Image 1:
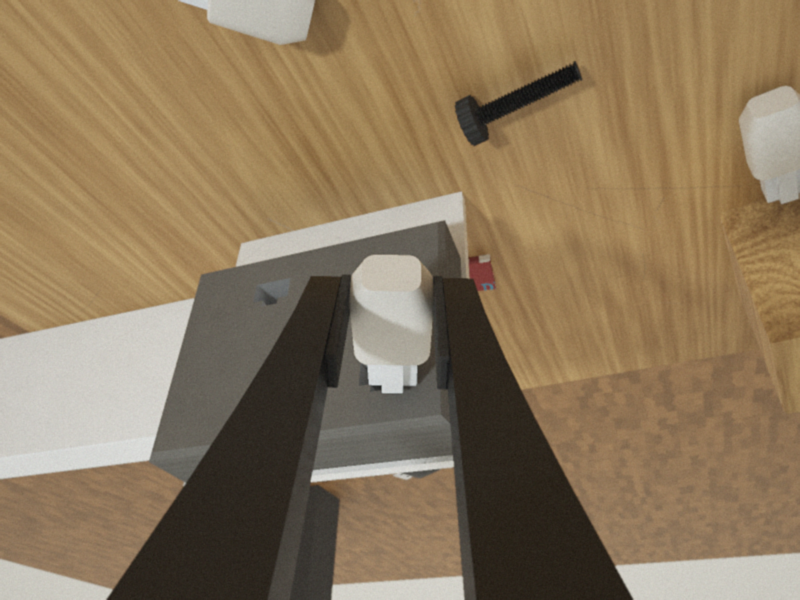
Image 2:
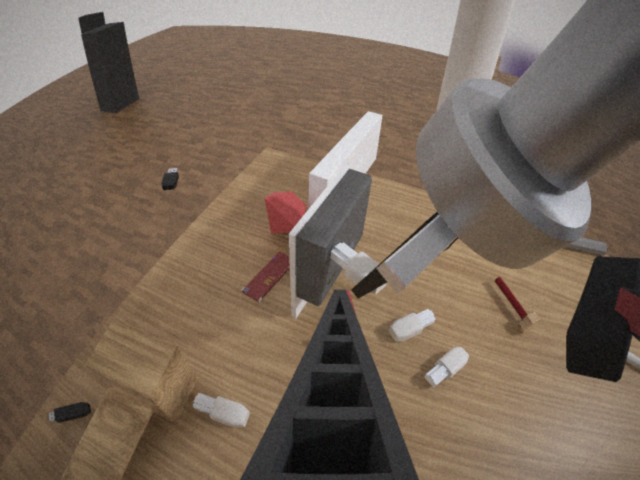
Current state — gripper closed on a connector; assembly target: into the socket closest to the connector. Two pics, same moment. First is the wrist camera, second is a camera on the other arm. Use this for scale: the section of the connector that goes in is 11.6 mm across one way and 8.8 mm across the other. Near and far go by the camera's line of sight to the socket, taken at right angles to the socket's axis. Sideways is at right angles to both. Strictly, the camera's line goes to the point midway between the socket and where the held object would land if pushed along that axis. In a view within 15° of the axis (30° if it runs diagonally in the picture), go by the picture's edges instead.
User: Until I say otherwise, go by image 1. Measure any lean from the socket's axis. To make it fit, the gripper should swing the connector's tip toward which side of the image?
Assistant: Right
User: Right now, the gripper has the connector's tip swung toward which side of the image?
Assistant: Left
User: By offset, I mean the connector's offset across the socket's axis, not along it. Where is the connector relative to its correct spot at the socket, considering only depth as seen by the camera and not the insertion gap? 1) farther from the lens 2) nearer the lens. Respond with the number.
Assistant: 2
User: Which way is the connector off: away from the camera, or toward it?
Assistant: toward
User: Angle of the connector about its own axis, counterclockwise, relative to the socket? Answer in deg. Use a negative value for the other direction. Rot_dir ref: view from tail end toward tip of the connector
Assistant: 0.5
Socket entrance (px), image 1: [380, 370]
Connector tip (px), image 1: [393, 373]
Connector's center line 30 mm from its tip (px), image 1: [391, 302]
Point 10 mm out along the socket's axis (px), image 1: [366, 351]
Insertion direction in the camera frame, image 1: [0.33, 0.57, 0.75]
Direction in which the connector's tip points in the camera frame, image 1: [0.00, 0.60, 0.80]
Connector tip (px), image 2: [336, 250]
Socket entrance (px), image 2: [335, 247]
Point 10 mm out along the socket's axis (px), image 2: [348, 252]
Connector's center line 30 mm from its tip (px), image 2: [370, 276]
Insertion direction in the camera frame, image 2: [-0.88, -0.35, 0.31]
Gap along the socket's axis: 3.1 mm
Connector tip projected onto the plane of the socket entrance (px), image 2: [332, 248]
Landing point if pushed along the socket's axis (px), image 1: [397, 379]
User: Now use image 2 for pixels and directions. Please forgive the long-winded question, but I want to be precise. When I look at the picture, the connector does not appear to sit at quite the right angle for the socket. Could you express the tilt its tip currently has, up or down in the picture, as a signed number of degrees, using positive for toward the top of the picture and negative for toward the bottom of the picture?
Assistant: +15.1°
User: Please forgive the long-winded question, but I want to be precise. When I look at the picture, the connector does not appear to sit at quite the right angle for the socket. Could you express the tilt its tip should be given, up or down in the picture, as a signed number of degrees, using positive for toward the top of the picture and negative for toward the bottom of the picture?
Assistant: -15.1°
